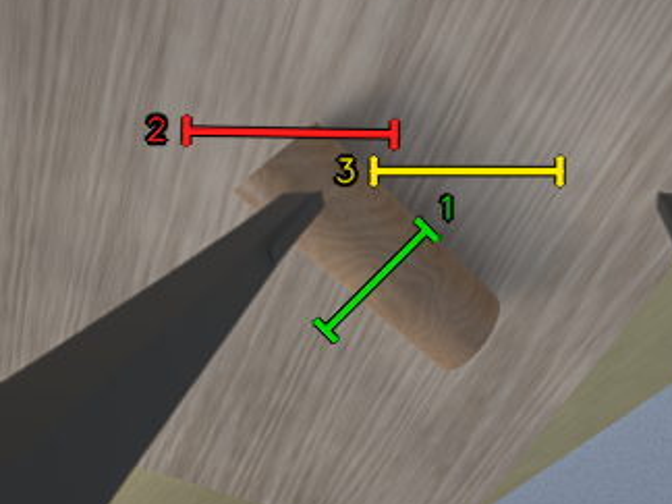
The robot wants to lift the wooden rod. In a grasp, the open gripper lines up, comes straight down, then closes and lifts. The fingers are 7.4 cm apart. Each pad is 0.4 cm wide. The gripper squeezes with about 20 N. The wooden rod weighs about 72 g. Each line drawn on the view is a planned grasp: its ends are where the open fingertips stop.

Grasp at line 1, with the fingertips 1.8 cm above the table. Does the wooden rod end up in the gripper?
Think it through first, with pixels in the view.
Open fingertips: (325, 330) and (426, 229)
Way in: clear.
The fingers overlap it by 1.9 cm from their tips.
Width at the pads: 3.8 cm
Once gripped, the pads press on it about 10° from head-on.
Weight: about 72 g
Center of mass: (380, 249), 0.9 cm horizontally from the middle of where it's gripped
The pads can hold that.
Answer: Yes
